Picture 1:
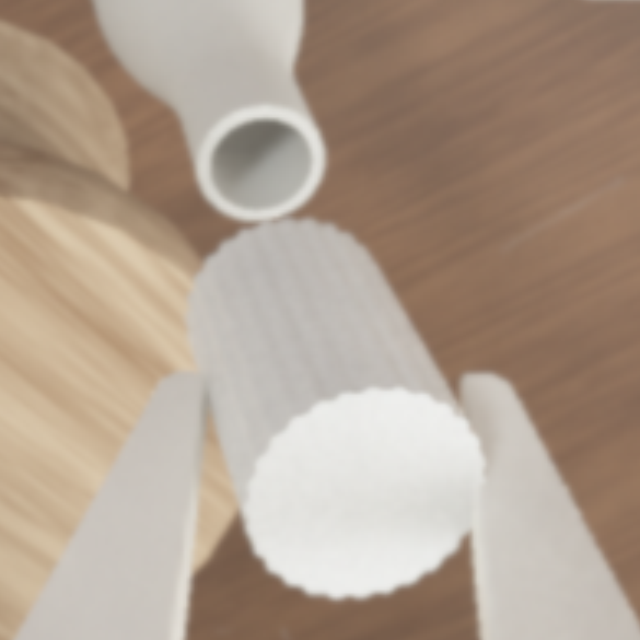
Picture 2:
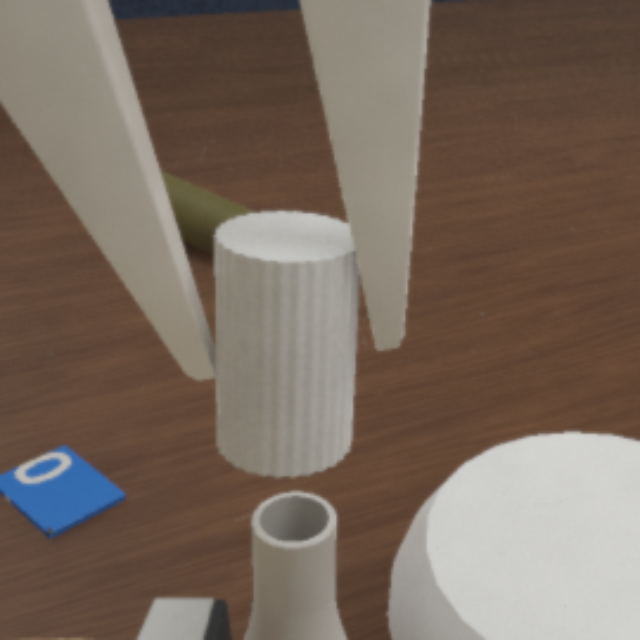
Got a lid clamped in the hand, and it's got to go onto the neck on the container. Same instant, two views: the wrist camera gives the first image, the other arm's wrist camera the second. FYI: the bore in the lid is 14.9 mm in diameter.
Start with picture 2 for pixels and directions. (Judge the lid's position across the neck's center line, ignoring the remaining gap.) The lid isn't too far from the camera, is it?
No, it isn't.

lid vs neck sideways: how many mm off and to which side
1.4 mm, left

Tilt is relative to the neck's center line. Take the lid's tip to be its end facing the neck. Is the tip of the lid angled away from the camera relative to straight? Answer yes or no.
no

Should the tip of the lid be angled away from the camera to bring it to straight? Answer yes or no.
yes

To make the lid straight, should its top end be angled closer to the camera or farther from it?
It should be angled closer to the camera.
